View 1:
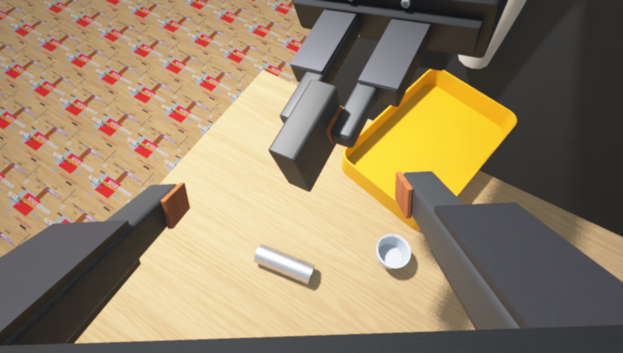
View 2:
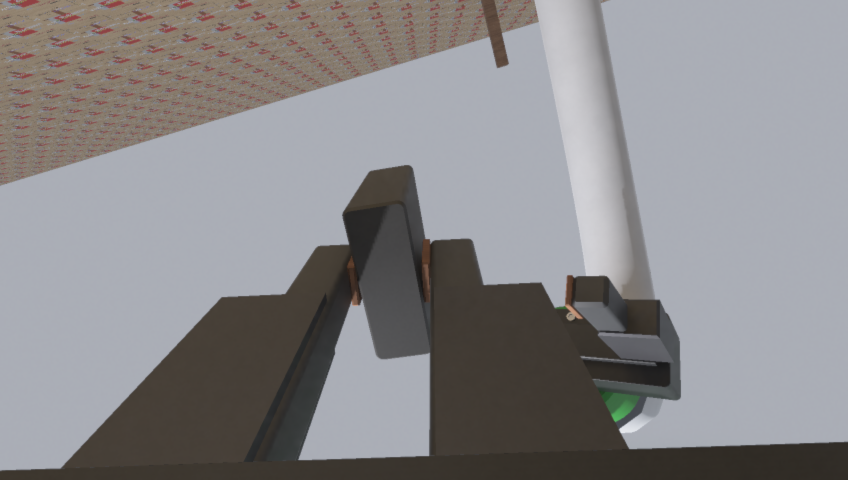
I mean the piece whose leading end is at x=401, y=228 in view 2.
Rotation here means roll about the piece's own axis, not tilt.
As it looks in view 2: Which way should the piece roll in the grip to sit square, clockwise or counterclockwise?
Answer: Clockwise

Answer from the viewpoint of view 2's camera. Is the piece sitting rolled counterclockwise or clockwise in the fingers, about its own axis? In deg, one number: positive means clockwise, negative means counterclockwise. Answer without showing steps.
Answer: -6.0

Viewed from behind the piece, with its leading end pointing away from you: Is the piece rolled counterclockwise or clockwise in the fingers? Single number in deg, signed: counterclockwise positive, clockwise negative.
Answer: 6.0

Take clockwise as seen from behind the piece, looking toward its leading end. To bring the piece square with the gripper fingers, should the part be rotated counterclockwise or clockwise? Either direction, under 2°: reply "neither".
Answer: Clockwise
